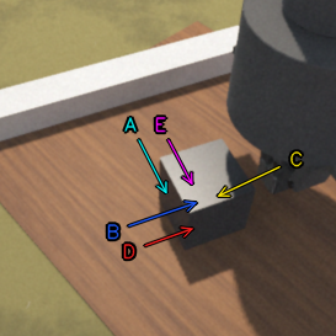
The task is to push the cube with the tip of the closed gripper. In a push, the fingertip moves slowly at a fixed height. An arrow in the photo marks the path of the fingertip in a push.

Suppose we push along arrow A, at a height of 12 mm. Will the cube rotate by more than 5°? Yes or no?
Yes
